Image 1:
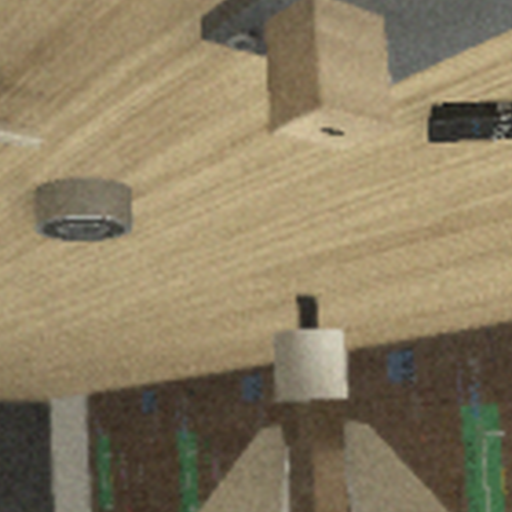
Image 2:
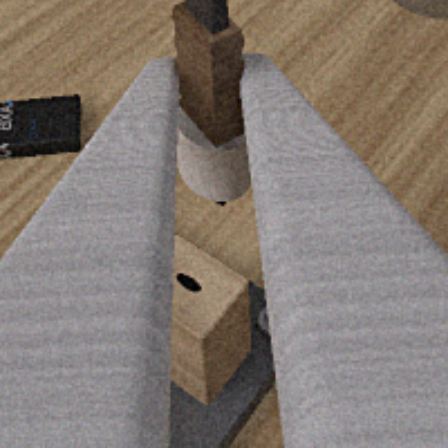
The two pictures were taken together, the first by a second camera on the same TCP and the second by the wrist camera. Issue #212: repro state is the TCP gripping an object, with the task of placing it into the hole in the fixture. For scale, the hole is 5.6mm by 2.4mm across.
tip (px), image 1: [306, 295]
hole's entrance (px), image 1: [331, 131]
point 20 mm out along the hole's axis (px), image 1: [339, 242]
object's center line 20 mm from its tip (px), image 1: [313, 419]
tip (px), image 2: [215, 194]
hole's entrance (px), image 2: [188, 282]
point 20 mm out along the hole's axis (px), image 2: [182, 212]
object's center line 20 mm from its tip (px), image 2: [211, 102]
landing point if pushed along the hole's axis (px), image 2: [222, 302]
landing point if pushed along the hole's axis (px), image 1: [297, 124]

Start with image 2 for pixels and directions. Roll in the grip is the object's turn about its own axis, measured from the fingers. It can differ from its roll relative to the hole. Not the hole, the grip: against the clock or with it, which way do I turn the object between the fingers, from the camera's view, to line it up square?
with

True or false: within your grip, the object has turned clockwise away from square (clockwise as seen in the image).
False

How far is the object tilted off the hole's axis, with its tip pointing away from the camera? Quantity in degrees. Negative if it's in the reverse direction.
-2

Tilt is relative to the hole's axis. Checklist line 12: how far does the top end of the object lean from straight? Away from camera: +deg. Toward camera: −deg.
2°

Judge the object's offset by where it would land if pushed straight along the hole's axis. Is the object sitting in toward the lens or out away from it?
in

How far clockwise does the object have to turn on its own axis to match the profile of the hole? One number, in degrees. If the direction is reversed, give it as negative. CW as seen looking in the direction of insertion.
-20

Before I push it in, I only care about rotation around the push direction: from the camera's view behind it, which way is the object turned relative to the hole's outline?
Clockwise

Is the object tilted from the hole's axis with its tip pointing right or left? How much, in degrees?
0 deg

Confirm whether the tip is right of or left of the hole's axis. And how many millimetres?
5.8 mm right

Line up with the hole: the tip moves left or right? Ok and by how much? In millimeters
5.8 mm left
